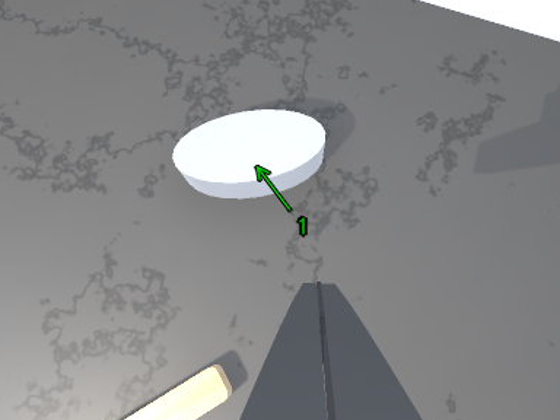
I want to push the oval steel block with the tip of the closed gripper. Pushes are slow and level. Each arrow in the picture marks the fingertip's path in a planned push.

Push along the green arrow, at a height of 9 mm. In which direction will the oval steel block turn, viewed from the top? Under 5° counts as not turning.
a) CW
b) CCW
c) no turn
c
